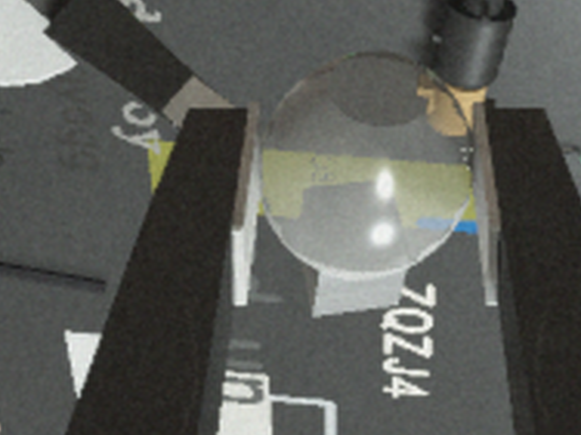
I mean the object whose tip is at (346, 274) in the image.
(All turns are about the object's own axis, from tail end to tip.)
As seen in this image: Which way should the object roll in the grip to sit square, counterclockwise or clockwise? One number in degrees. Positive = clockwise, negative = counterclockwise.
+12

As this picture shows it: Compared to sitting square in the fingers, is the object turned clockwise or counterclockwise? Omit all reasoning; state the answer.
Counterclockwise

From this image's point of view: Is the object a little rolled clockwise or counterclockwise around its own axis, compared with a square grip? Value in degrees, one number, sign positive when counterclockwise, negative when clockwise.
+12
